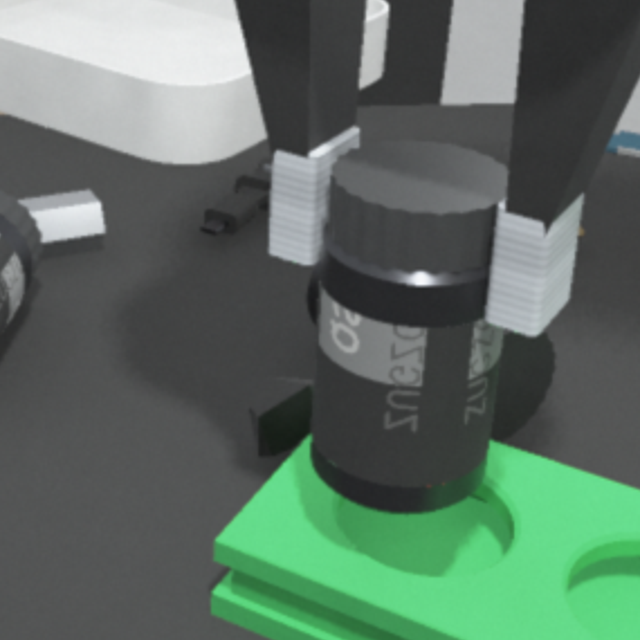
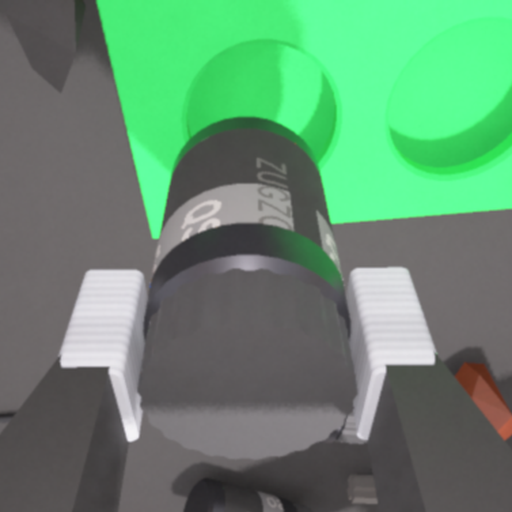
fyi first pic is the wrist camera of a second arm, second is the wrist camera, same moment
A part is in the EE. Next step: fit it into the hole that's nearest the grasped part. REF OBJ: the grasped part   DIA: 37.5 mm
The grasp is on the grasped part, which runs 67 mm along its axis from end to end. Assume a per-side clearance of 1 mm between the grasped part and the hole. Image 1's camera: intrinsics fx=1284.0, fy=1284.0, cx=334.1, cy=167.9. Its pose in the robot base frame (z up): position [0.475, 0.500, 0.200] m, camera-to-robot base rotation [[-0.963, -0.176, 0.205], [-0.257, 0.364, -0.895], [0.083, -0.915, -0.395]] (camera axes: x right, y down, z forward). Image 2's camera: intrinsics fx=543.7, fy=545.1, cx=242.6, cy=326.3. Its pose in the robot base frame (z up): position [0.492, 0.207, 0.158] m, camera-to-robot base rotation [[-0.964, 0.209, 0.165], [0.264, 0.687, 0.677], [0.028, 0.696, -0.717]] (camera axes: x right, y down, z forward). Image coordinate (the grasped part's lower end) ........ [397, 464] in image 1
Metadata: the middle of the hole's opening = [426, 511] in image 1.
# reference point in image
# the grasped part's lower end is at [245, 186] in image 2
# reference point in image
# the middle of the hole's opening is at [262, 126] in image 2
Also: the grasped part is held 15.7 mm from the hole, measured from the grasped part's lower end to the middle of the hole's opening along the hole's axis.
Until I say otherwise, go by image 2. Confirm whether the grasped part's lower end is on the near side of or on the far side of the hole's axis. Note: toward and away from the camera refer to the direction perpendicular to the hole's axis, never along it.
far side
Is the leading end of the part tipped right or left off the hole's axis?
right
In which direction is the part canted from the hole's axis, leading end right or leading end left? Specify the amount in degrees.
right, 1.6°
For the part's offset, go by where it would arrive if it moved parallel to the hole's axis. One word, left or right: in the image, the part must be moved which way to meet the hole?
right
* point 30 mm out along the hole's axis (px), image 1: [442, 397]
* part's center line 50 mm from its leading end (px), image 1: [416, 253]
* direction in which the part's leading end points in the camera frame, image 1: [-0.05, 0.92, 0.39]
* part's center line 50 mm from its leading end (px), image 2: [246, 326]
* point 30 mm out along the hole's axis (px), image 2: [269, 184]
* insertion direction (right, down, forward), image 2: [-0.03, -0.70, 0.72]
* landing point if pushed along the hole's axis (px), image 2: [244, 156]
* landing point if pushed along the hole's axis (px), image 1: [389, 523]
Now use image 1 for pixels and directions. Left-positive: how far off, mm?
7.6 mm
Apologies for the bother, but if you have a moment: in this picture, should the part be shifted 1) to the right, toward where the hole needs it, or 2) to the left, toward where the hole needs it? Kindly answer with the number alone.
1
